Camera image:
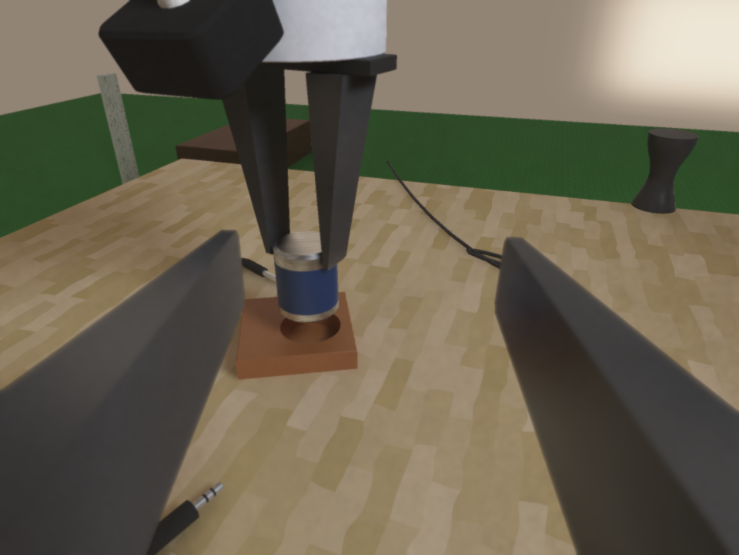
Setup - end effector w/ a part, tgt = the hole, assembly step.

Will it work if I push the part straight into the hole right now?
Yes. It's lined up and straight, so slide it straight in.
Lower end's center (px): [309, 308]
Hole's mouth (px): [310, 325]
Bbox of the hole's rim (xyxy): [280, 309, 340, 343]
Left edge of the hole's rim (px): [280, 327]
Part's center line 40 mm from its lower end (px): [304, 242]
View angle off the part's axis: 58°
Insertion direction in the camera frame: [0.00, 0.88, 0.48]
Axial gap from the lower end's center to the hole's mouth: 11.3 mm
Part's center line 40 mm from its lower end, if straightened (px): [304, 242]
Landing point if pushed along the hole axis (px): [310, 325]
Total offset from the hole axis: 0.2 mm
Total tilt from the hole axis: 0°
